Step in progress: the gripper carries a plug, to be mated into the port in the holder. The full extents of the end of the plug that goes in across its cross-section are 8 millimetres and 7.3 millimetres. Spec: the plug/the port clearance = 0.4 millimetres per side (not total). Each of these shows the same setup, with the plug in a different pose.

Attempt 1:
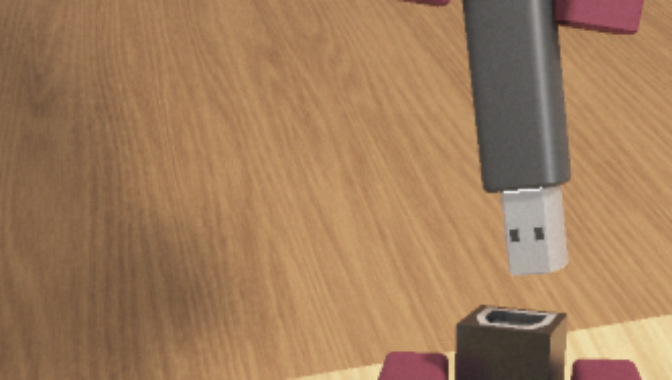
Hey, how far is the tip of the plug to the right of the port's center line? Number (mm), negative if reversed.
+3

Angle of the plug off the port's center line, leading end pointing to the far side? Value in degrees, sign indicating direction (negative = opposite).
-2
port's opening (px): (513, 318)

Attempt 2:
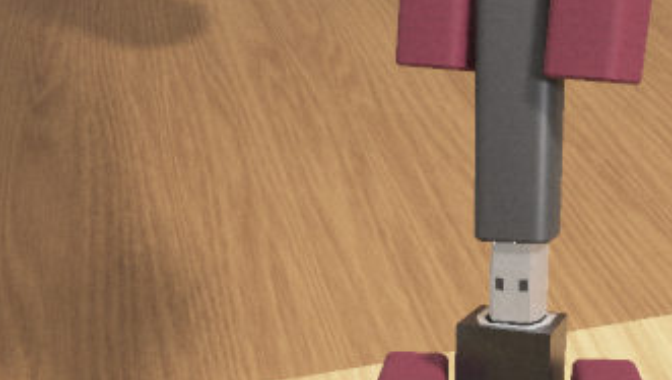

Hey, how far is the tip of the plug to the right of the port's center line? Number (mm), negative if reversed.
0

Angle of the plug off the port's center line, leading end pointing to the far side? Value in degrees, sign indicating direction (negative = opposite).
0
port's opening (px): (513, 318)

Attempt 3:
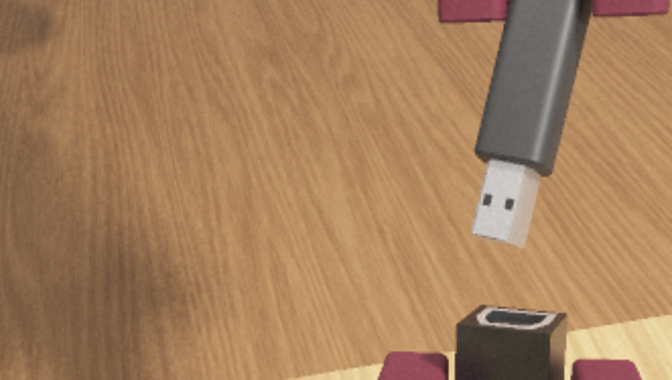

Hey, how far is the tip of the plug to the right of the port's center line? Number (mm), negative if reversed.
-3

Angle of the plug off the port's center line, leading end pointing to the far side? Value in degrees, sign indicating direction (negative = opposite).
-13
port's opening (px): (513, 318)

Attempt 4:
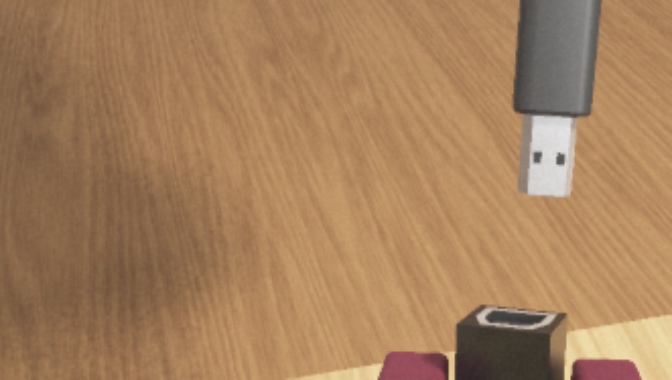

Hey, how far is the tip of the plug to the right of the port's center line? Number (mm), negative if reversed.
+4

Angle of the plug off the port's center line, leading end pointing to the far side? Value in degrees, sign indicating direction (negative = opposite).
0
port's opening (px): (513, 318)
